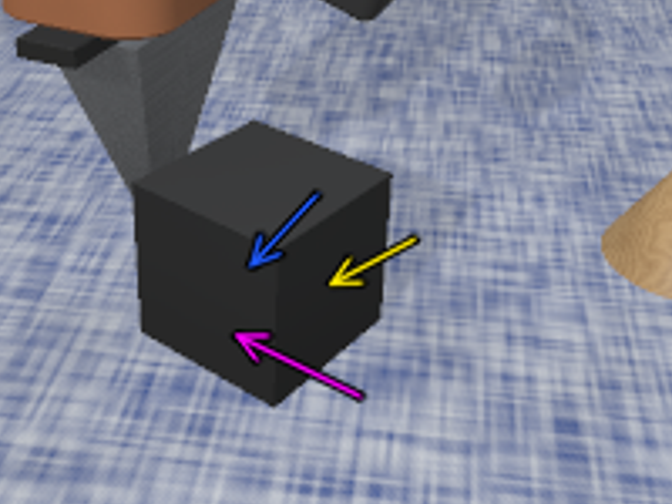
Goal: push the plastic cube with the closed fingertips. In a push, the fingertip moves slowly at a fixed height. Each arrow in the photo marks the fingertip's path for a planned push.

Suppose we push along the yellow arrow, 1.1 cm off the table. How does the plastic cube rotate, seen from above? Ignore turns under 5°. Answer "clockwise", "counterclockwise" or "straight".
clockwise
